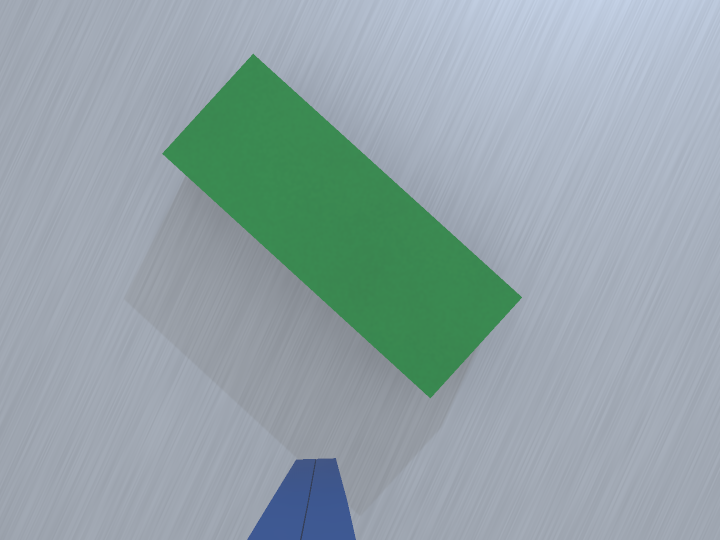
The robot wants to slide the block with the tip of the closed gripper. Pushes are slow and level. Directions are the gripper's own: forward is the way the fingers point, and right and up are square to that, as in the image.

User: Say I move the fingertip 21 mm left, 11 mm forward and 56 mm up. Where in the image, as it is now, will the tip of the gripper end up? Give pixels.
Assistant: (186, 156)

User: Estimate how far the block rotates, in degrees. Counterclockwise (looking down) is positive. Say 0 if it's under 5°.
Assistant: -10
